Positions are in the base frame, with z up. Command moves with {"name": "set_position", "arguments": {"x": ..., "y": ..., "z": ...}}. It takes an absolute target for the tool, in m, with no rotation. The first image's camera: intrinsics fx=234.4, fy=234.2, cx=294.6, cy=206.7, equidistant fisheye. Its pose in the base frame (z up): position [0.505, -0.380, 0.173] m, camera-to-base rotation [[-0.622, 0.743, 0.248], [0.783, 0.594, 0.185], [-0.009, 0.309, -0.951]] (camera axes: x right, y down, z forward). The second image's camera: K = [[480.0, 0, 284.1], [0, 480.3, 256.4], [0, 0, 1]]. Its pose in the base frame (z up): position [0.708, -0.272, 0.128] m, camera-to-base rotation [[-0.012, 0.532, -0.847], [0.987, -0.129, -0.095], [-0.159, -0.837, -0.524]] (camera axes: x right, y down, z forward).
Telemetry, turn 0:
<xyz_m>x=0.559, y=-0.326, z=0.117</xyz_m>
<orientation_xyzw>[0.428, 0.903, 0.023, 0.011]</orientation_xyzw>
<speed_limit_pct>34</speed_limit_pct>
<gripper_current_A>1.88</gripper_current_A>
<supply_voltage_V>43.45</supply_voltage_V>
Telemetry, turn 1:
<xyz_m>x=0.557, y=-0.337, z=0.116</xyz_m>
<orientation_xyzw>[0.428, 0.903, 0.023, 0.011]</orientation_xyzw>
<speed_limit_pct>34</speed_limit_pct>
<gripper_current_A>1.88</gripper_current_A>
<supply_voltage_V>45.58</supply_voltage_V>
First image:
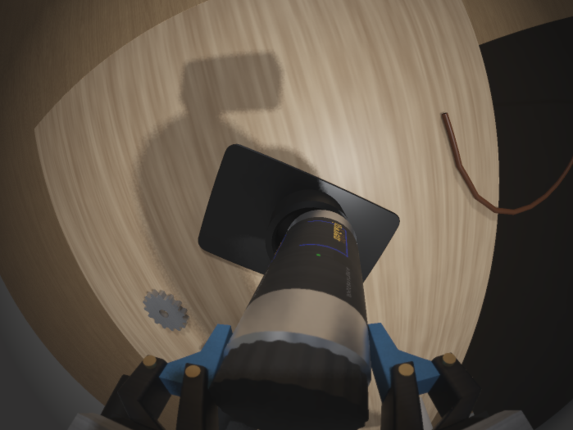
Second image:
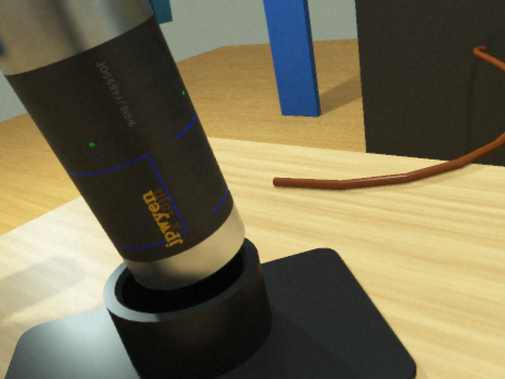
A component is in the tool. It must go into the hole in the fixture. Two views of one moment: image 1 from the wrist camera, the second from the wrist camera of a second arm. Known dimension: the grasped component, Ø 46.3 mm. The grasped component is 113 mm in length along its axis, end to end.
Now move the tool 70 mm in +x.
{"name": "set_position", "arguments": {"x": 0.627, "y": -0.337, "z": 0.116}}

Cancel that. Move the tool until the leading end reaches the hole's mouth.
{"name": "set_position", "arguments": {"x": 0.564, "y": -0.341, "z": 0.112}}

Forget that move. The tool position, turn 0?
x=0.559, y=-0.326, z=0.117
